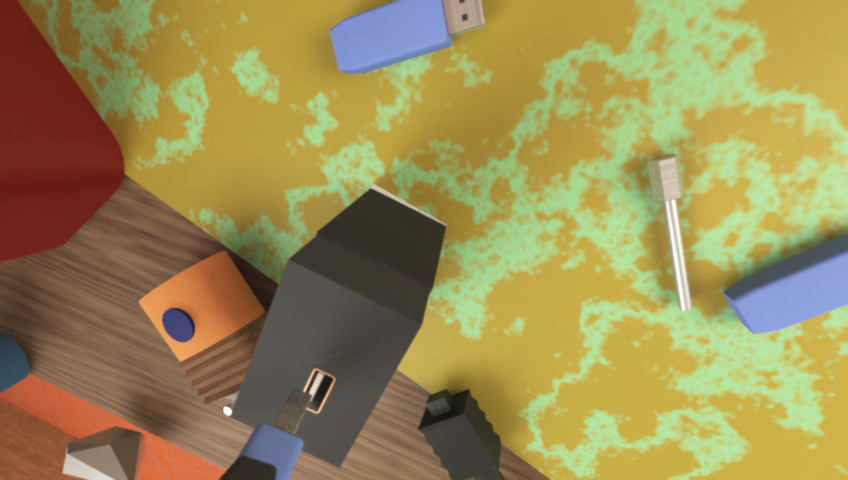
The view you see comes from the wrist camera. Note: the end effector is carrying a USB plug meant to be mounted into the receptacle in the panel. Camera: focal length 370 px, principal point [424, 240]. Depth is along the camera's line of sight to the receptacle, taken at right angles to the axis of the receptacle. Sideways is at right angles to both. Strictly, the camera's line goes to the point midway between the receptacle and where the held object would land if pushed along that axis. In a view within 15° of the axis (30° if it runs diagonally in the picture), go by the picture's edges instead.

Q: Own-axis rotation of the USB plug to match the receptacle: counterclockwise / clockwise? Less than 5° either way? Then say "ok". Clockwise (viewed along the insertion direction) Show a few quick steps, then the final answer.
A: Across its tip, its midline runs from [286, 404] to [305, 412]
Matched to the receptacle, that would run from [286, 404] to [305, 412]
So it's rolled about 0°
Answer: ok
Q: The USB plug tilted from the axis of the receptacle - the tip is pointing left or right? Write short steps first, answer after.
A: Tip at [295, 408]
10 mm back along its center line: [276, 446]
If it were straight, that would be at [274, 445]
The difference has a component of 2.1 px right
At about 4.9 px/mm, that's 2.1 / 4.9 = 0.4 mm
Its back end leans asin(0.4 / 10) = 2° that way, so its tip points left
Answer: left
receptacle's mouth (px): [316, 391]
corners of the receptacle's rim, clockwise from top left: [315, 369], [334, 378], [317, 412], [299, 404]
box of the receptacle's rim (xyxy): [299, 369, 334, 412]
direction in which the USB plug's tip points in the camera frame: [0.09, -0.36, 0.93]
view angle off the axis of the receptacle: 47°
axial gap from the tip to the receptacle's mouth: 6.5 mm
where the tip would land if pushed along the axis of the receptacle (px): [307, 388]
